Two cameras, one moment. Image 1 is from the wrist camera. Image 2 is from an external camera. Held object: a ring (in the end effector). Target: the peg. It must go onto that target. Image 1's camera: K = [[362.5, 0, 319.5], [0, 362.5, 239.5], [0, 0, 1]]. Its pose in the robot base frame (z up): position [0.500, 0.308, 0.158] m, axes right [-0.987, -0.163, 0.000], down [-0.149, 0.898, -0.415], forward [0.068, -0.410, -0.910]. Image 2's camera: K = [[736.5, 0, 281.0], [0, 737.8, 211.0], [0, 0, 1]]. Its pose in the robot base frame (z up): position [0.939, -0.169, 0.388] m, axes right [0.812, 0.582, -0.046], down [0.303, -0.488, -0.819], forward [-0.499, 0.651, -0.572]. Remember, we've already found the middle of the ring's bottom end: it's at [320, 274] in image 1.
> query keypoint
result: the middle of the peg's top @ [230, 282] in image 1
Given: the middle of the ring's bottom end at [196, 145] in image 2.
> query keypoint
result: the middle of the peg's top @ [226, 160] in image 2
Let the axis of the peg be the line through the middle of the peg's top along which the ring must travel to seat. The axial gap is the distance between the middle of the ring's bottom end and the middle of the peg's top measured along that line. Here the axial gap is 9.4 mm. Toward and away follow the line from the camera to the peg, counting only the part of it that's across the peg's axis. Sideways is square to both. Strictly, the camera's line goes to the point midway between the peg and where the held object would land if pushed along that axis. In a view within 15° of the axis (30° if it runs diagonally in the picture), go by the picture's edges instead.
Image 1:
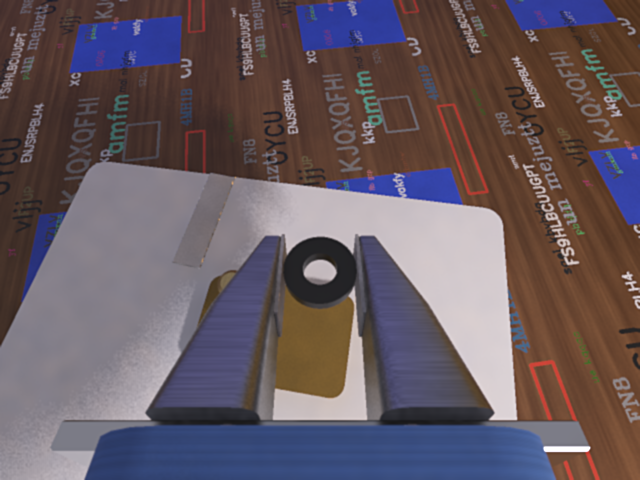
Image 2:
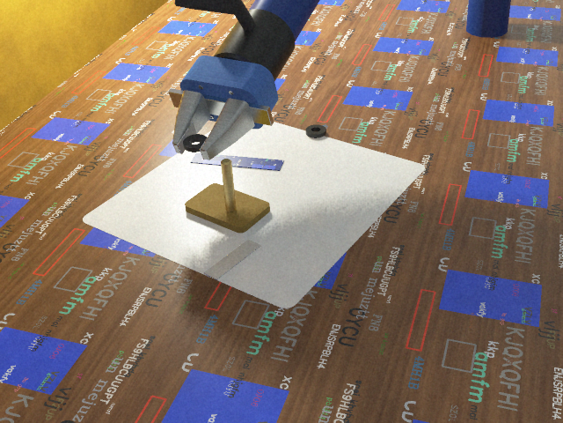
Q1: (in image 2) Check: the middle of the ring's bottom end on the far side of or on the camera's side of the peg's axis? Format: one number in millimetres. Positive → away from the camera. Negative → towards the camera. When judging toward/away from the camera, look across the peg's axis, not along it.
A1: 18.2

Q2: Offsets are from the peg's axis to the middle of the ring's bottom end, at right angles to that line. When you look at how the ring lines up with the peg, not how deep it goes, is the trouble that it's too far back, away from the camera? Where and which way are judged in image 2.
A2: Yes

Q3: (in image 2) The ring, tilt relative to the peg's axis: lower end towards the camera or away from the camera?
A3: away

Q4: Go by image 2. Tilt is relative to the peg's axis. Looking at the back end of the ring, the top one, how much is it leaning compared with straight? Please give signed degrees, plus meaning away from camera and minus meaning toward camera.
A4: -4.3°
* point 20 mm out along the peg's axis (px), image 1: [216, 262]
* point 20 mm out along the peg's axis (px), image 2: [224, 141]
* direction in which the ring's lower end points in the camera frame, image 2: [0.06, 0.77, 0.63]
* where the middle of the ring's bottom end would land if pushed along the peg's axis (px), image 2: [197, 153]
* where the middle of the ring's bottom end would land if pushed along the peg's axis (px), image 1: [320, 283]
